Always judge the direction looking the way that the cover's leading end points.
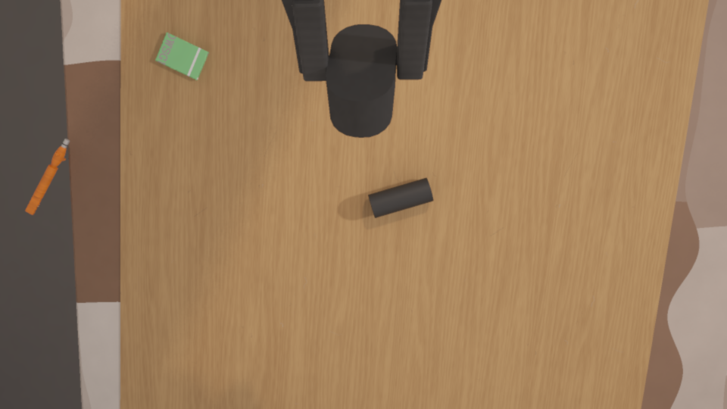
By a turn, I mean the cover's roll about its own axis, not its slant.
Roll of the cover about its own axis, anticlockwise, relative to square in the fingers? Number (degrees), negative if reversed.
-7

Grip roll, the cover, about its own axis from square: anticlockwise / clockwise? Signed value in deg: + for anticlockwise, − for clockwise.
-7
